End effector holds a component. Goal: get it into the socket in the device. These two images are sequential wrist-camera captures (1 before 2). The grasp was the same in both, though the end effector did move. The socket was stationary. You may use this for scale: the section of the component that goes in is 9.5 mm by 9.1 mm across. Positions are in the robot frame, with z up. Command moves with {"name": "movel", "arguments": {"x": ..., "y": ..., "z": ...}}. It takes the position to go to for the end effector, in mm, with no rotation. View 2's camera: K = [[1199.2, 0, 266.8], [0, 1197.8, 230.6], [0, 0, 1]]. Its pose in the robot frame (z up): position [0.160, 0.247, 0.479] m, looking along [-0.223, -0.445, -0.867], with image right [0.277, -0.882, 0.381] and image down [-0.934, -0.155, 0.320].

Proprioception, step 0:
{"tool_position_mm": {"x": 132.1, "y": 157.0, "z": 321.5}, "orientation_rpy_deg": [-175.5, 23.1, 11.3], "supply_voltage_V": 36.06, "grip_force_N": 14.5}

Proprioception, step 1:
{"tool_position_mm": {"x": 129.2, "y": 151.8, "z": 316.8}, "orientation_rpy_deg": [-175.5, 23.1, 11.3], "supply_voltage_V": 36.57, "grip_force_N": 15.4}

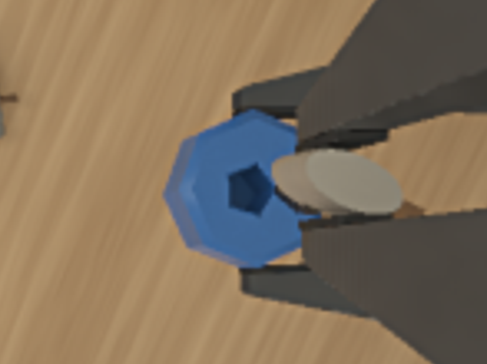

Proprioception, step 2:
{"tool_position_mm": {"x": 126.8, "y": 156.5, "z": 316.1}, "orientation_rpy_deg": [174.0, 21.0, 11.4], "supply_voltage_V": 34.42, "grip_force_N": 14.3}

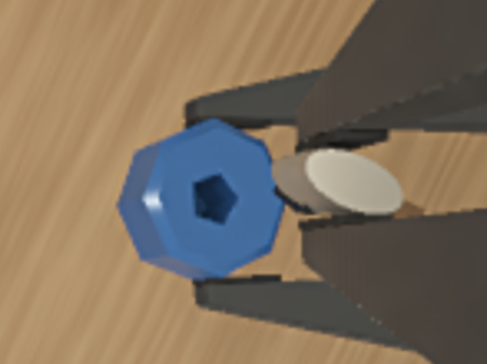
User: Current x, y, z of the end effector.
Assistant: {"x": 126.8, "y": 156.5, "z": 316.1}
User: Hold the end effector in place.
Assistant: {"name": "movel", "arguments": {"x": 126.8, "y": 156.5, "z": 316.1}}
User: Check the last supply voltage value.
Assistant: 34.42 V
